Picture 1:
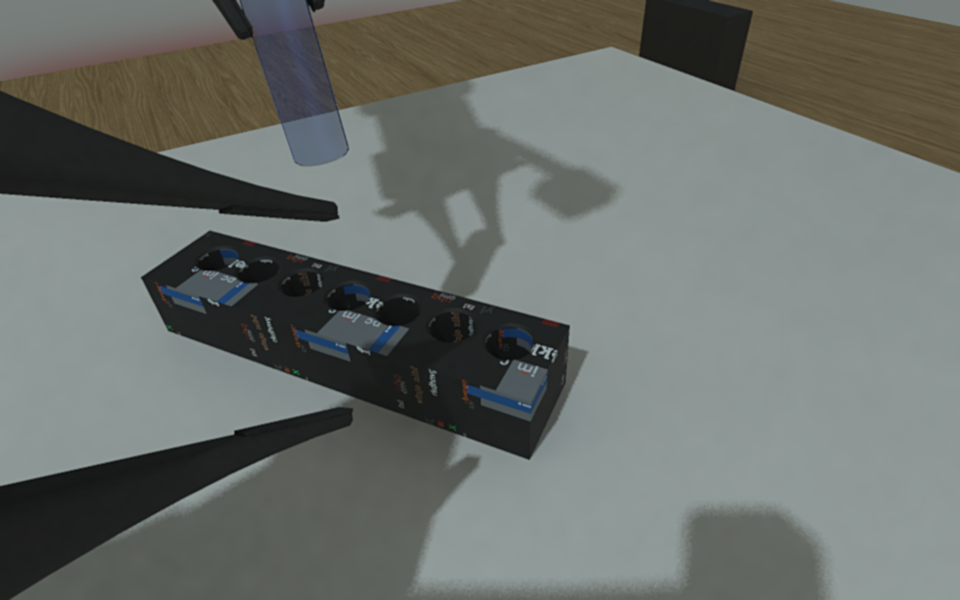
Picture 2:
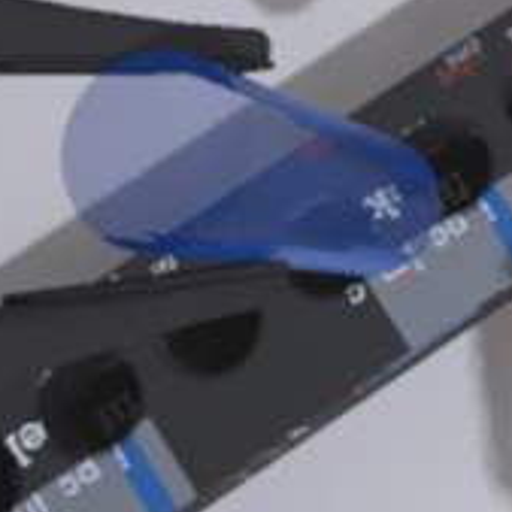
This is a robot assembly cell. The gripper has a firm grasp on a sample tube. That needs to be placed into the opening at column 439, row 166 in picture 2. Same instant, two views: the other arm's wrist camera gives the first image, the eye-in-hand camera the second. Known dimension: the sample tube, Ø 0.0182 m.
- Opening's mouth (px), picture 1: [397, 309]
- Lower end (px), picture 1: [322, 157]
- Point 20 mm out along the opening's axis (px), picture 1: [391, 270]
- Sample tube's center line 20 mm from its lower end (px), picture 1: [303, 95]
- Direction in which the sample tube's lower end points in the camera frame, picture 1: [0.16, 0.84, 0.53]
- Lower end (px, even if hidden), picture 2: [375, 206]
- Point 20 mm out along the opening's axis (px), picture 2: [426, 148]
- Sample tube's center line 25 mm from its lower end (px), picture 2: [305, 188]
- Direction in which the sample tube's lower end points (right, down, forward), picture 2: [0.16, 0.13, 0.98]
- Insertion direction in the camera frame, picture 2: [-0.01, 0.18, 0.98]
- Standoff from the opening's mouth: 73.0 mm
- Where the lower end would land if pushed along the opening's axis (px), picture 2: [437, 256]
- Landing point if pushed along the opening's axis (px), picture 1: [360, 323]
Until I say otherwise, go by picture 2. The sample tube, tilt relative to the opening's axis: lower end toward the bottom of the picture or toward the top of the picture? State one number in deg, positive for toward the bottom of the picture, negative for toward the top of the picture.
-2
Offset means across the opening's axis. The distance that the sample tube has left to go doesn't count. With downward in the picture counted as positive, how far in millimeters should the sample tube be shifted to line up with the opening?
-16.6 mm
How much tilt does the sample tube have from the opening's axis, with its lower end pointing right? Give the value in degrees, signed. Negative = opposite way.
9
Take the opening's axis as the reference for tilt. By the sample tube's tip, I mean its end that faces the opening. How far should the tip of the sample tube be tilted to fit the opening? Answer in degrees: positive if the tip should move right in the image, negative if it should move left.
-9°
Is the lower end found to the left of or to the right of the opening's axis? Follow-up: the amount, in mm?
Left, 0.1 mm
